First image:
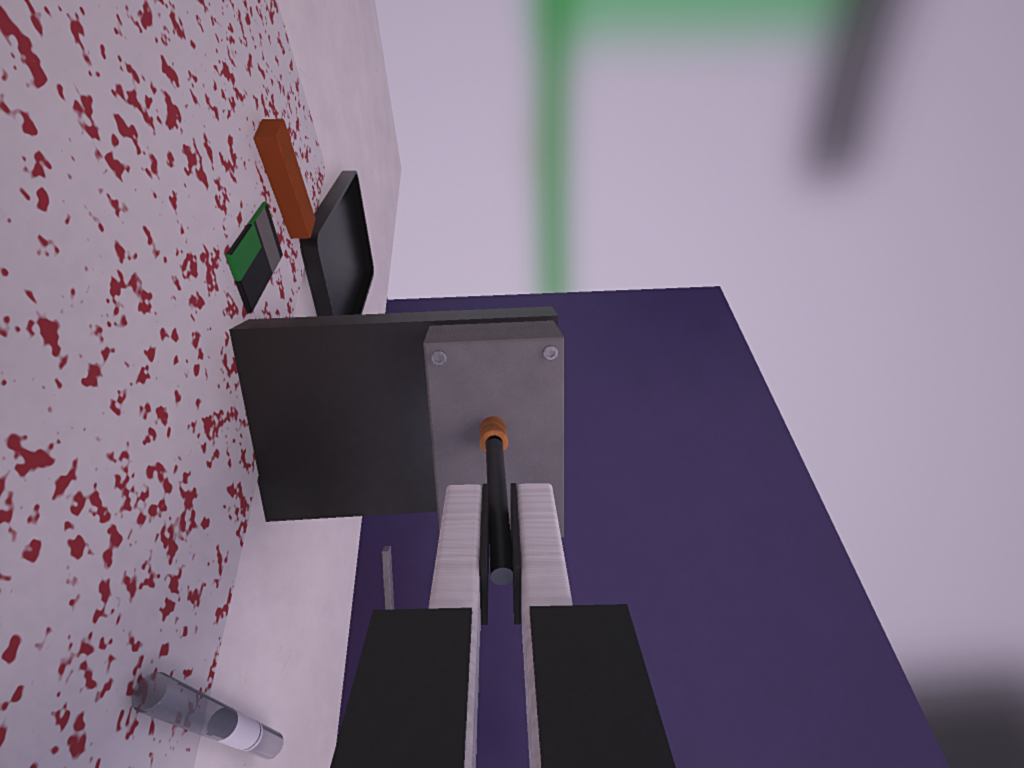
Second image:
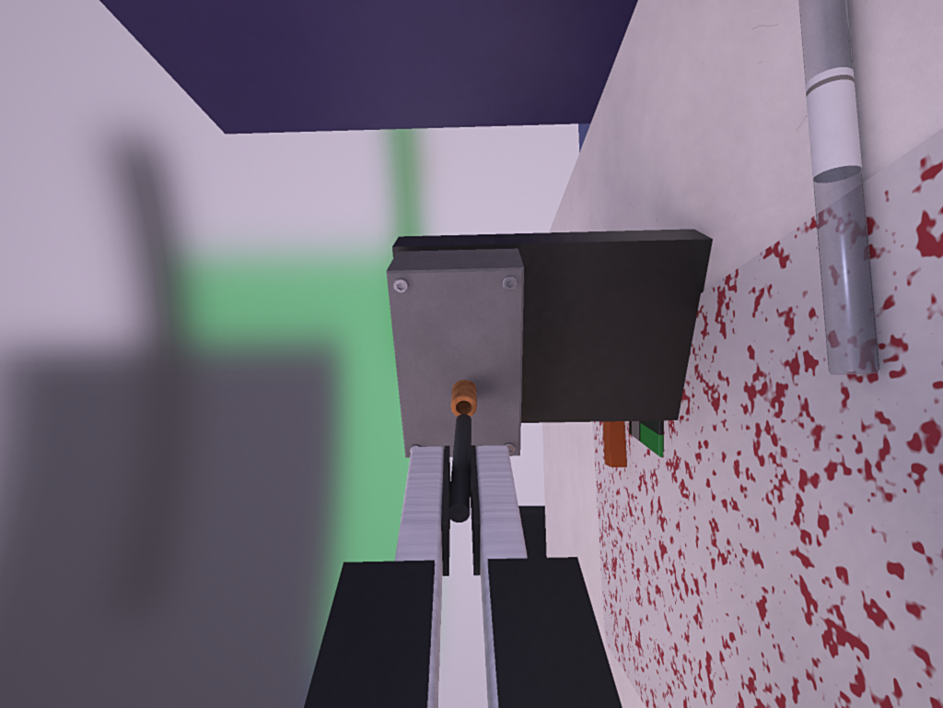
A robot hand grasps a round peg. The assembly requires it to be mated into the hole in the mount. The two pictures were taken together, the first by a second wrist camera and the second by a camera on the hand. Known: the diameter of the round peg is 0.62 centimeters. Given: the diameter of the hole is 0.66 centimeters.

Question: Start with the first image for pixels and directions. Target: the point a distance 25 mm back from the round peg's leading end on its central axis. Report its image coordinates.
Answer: (497, 489)

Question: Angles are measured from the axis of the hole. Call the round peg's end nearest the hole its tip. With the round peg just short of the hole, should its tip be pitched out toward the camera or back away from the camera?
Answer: Back away from the camera

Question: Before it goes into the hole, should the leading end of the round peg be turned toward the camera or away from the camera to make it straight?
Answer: away

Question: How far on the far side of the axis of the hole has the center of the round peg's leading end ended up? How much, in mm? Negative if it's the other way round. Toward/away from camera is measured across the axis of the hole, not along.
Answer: -2

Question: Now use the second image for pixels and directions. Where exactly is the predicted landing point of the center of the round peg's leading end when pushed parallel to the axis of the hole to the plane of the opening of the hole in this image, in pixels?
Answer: (464, 411)

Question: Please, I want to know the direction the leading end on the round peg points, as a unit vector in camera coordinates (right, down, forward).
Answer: [0.01, -0.29, 0.96]

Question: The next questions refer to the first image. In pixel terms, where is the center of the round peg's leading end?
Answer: (494, 445)

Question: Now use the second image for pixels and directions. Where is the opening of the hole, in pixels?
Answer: (463, 407)

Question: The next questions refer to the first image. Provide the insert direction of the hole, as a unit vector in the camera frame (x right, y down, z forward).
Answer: [-0.06, -0.32, 0.95]

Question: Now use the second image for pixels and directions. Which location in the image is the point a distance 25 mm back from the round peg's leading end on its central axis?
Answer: (462, 451)

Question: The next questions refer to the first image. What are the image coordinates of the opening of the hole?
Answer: (494, 443)

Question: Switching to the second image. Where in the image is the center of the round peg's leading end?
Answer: (463, 420)

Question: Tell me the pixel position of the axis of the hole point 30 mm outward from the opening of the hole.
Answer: (462, 453)

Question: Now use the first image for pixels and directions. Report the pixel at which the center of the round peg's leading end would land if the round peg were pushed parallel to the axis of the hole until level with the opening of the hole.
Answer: (493, 438)

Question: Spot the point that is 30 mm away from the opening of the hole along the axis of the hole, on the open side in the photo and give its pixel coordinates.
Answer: (497, 483)

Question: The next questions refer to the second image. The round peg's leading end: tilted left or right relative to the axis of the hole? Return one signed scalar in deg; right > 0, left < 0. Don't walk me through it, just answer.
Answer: 0.4
